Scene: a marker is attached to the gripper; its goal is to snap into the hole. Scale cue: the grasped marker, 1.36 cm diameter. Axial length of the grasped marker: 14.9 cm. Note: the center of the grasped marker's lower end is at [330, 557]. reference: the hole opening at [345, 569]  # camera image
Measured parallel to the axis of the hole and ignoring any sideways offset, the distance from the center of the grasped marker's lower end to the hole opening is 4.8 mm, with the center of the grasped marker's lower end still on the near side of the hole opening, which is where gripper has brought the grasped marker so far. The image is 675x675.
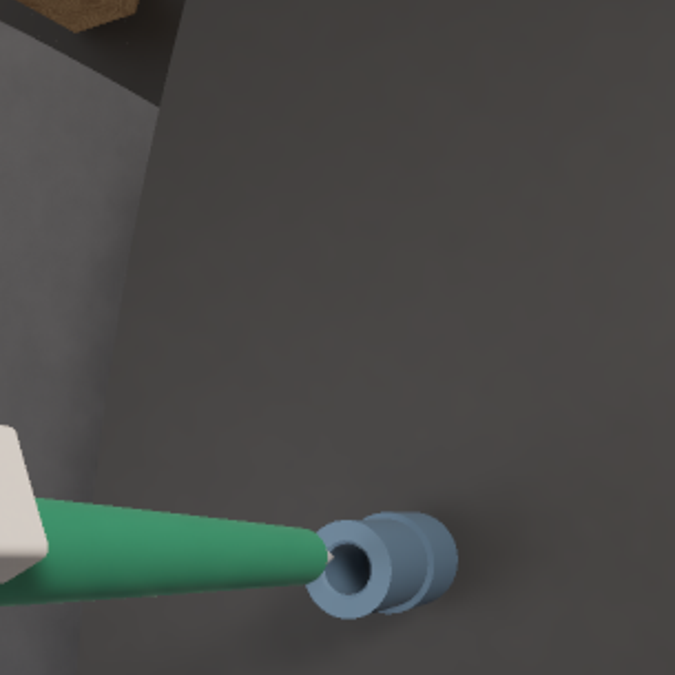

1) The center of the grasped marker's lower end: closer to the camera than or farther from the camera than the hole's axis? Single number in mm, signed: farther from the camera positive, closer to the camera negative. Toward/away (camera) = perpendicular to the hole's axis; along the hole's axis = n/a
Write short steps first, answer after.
Leading end at [330, 557], hole at [345, 569]
Gap along the axis ≈ 4.8 mm
Pushed straight in, it lands at [338, 556]
Its miss has a component of 5.1 px farther from the camera
Scale that way ≈ 3.26 px/mm
Offset = 5.1 / 3.26 = 1.6 mm
=> 1.6
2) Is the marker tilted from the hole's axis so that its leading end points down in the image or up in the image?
Down
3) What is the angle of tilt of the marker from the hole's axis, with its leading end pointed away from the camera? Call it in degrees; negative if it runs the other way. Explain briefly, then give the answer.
Leading end at [330, 557]
50 mm back along its center line: [253, 555]
If it were straight, that would be at [220, 570]
The difference has a component of 33.0 px closer to the camera
At about 3.91 px/mm, that's 33.0 / 3.91 = 8.4 mm
Its rear end leans asin(8.4 / 50) = 10° that way, so its leading end points farther from the camera
=> 10
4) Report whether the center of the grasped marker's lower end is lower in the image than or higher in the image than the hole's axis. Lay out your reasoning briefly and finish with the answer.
Leading end at [330, 557], hole at [345, 569]
Gap along the axis ≈ 4.8 mm
Pushed straight in, it lands at [338, 556]
Its miss has a component of 14.2 px up in the image
Scale that way ≈ 3.67 px/mm
Offset = 14.2 / 3.67 = 3.9 mm
=> Higher
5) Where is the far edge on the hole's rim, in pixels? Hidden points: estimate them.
[323, 572]
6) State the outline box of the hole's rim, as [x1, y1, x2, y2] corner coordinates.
[323, 543, 369, 595]
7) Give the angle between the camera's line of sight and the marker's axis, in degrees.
19
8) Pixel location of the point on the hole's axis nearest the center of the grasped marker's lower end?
[337, 570]
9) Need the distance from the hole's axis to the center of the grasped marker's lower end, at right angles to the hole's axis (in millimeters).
4.2
